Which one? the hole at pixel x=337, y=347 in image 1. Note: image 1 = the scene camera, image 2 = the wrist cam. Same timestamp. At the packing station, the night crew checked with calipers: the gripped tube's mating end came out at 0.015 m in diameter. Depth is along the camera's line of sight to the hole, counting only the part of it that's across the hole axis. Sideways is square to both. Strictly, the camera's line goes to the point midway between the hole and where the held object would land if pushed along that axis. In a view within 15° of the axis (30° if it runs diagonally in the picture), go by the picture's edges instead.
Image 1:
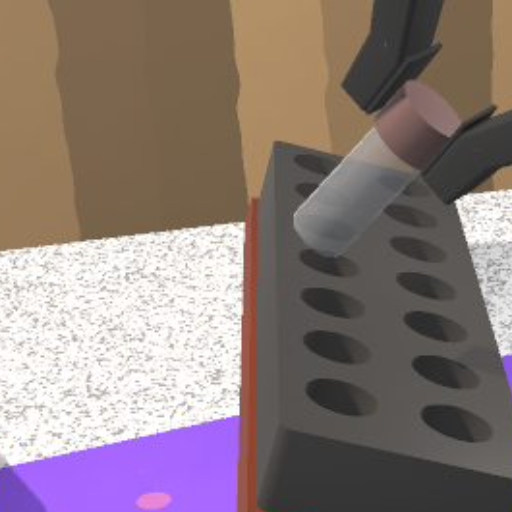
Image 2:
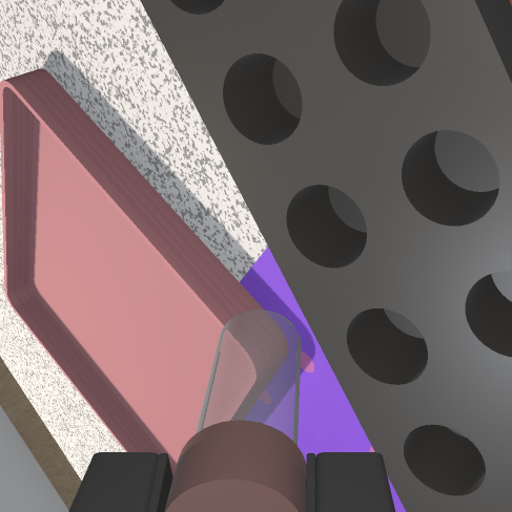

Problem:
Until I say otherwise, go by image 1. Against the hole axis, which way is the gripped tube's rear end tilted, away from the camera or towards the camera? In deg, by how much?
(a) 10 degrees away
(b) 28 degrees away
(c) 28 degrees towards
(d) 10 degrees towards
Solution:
d
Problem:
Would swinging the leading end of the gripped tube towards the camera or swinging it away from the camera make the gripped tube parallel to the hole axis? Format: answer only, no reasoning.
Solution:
towards
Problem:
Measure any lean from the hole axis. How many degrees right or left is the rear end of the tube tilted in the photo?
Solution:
25° right.
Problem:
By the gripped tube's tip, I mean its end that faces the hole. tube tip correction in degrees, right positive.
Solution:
25
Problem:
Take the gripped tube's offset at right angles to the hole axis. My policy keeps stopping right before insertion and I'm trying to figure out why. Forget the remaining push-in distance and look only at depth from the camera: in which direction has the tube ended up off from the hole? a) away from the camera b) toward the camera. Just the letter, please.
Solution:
a
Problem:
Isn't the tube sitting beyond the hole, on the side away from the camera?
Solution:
Yes
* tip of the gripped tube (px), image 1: (315, 235)
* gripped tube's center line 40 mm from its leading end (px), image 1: (421, 122)
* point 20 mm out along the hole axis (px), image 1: (359, 272)
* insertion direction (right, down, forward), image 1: [-0.26, 0.85, 0.46]
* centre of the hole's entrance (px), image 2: (386, 347)
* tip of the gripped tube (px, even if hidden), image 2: (260, 342)
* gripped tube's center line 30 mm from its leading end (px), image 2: (244, 455)
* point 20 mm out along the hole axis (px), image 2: (345, 402)
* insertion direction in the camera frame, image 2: [0.45, -0.36, 0.82]
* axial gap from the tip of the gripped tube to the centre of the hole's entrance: 20.8 mm
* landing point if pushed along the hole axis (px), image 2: (311, 293)
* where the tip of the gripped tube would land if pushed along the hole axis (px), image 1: (294, 312)
